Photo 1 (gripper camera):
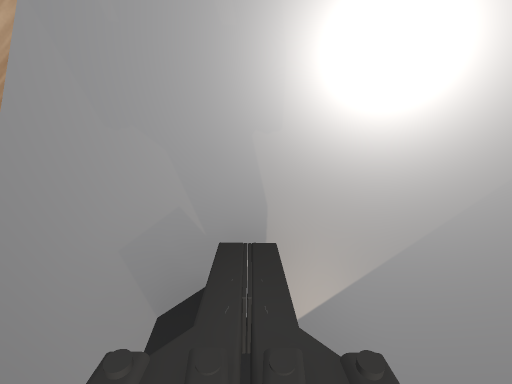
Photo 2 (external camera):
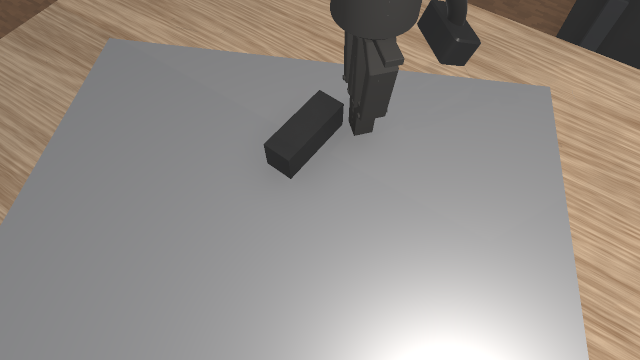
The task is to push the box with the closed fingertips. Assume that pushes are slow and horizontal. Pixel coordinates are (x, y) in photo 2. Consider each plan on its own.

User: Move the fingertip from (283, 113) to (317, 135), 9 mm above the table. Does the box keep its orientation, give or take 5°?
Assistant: No

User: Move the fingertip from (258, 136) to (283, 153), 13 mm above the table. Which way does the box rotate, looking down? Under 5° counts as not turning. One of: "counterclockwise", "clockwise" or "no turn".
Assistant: counterclockwise

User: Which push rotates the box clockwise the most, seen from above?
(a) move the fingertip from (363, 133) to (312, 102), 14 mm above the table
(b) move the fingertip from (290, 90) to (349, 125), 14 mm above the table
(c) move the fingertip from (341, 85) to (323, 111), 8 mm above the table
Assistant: (b)

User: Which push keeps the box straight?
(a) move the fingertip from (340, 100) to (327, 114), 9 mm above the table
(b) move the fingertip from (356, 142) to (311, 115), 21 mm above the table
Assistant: (a)

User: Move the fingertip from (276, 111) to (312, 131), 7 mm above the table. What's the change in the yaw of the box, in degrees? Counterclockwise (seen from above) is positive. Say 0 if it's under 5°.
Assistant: -34

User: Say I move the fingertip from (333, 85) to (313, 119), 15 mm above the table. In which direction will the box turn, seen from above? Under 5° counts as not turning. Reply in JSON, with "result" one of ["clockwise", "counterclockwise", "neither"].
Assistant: {"result": "neither"}

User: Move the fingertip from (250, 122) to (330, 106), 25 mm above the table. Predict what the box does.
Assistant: It slides, and turns clockwise by about 25° (seen from above).

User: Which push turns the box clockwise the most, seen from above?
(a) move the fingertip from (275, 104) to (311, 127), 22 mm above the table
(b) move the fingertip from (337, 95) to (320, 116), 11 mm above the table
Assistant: (a)

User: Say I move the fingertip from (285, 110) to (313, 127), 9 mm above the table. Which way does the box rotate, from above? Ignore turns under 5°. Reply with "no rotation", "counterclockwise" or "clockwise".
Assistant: clockwise

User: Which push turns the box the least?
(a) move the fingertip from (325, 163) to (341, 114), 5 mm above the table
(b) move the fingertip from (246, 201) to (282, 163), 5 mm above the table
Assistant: (b)

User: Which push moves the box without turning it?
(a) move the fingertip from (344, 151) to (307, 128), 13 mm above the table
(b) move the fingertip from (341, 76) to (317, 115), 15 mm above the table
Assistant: (b)
